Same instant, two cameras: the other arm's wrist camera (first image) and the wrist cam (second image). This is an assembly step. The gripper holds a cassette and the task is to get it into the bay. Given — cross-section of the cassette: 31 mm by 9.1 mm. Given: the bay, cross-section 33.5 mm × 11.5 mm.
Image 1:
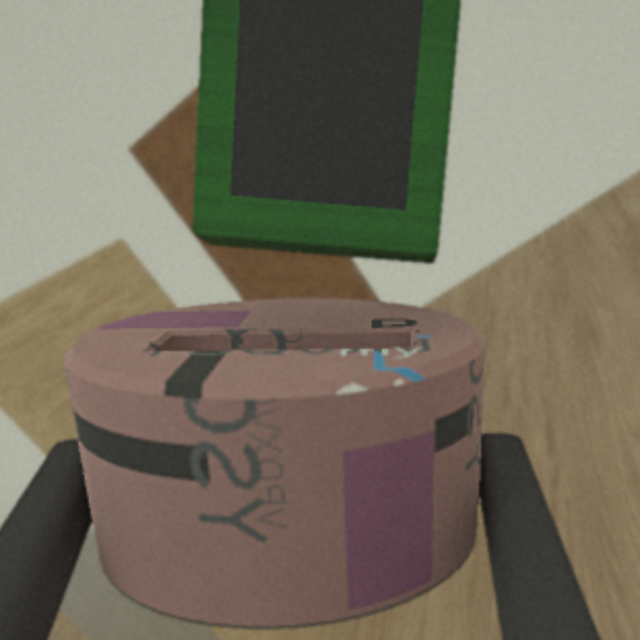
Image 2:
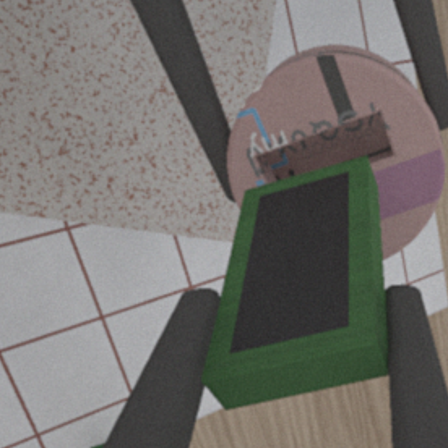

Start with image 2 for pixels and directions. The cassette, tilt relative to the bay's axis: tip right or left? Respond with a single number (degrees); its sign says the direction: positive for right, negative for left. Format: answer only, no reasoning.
-2
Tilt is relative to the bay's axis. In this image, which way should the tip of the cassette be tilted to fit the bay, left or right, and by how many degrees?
Right, 2 degrees
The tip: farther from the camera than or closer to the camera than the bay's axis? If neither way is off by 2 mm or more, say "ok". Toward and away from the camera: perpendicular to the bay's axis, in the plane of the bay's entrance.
Farther
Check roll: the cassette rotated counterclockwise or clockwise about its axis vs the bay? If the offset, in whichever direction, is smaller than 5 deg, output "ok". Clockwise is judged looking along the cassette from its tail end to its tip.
ok
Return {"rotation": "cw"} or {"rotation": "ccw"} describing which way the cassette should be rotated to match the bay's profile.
{"rotation": "ccw"}
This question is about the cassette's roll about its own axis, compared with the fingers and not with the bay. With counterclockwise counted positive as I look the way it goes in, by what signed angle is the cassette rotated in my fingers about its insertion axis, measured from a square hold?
16°
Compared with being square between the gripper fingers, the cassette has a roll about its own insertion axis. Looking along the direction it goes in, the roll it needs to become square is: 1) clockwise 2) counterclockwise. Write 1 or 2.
1
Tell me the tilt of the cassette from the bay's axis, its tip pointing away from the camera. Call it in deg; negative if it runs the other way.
-15
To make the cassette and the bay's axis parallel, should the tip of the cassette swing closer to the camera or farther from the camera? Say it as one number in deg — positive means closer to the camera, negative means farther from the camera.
-15
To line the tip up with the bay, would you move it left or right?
Right
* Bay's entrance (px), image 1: [287, 338]
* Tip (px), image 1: [318, 250]
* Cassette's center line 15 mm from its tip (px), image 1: [327, 129]
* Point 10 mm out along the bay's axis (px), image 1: [282, 260]
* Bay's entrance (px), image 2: [325, 156]
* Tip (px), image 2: [311, 188]
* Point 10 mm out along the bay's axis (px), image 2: [323, 167]
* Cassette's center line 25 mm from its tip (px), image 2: [306, 252]
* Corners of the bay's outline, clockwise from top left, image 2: [255, 157], [379, 112], [394, 155], [273, 198]
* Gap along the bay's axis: 11 mm
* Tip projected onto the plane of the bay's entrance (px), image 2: [314, 175]
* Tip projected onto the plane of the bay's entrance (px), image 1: [322, 332]
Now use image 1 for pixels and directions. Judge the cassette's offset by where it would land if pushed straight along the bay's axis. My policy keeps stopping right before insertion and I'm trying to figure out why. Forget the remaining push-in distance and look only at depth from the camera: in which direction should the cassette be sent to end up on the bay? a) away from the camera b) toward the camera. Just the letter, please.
b
